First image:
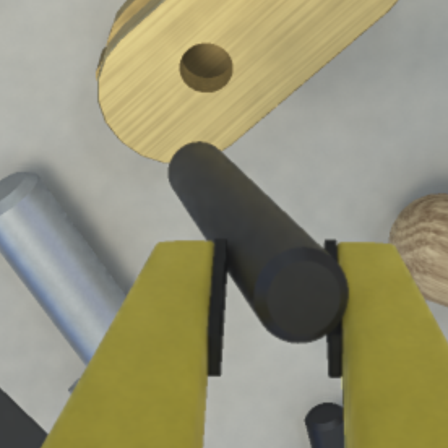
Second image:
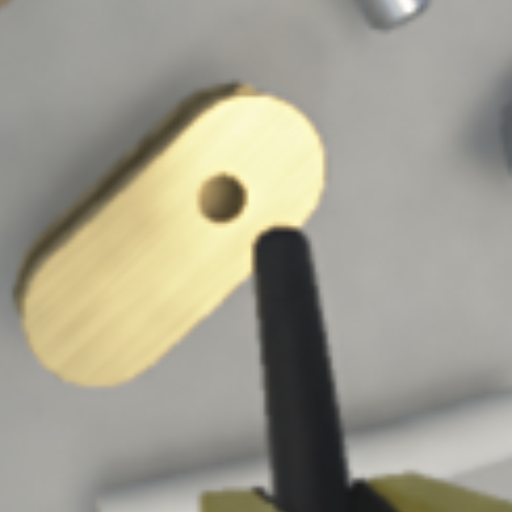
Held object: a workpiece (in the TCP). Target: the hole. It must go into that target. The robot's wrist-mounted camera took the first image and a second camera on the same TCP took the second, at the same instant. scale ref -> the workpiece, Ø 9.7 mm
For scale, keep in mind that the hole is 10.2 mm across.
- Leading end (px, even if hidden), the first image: [197, 170]
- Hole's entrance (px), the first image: [206, 68]
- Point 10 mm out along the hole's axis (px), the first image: [204, 89]
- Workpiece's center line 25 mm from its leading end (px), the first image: [220, 198]
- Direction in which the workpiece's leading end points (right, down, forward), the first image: [-0.17, -0.03, 0.98]
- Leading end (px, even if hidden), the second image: [280, 247]
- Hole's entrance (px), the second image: [222, 198]
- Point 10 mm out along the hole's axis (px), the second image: [233, 207]
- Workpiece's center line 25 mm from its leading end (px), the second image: [292, 332]
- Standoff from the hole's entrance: 43.8 mm
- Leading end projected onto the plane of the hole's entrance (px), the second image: [222, 202]
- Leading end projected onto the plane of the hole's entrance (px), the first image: [206, 64]

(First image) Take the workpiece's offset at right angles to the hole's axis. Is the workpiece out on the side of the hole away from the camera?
No

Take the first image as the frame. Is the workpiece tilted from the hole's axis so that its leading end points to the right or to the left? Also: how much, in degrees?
Left, 8°

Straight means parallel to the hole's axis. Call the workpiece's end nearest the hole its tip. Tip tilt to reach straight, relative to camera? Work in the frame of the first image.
19° toward the camera.

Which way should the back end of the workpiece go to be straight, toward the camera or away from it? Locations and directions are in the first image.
Away from the camera, by 19°.

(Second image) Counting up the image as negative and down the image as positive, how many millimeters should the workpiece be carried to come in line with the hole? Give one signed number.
-0.6 mm
